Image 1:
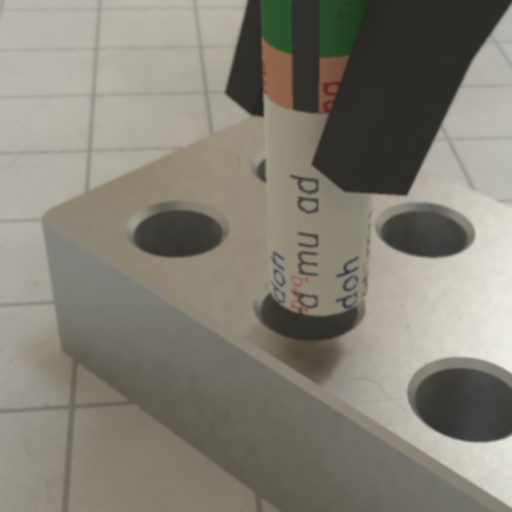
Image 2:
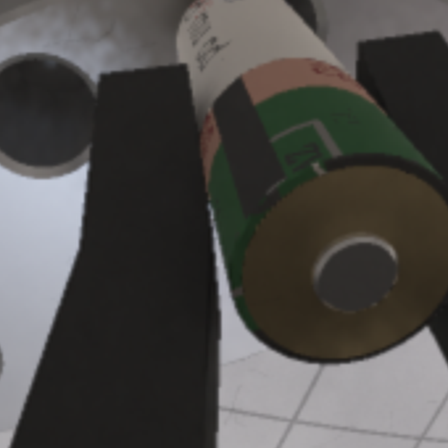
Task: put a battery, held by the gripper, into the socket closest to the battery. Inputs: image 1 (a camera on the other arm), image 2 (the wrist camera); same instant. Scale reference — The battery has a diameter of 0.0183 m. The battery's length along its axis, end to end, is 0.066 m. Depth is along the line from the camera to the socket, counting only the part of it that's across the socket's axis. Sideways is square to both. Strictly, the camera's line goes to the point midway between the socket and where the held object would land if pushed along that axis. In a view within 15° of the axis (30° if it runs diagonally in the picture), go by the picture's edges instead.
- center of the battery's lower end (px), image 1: (318, 286)
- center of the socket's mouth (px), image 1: (309, 304)
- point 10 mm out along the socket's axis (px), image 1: (311, 262)
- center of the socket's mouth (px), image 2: (259, 31)
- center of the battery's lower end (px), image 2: (238, 43)
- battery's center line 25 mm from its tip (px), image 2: (266, 97)
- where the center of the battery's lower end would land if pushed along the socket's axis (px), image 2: (233, 29)
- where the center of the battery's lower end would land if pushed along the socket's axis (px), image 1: (317, 317)
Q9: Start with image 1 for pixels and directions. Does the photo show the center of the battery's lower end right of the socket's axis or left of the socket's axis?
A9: right
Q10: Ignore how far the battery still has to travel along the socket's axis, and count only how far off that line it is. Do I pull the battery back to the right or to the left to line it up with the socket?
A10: left
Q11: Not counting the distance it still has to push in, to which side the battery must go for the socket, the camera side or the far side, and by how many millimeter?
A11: To the far side, 4 mm.
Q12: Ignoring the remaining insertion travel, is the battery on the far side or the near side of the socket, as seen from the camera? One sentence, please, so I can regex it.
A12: It is on the near side.
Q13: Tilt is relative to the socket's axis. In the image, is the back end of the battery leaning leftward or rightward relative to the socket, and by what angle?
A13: Leftward, 2.2°
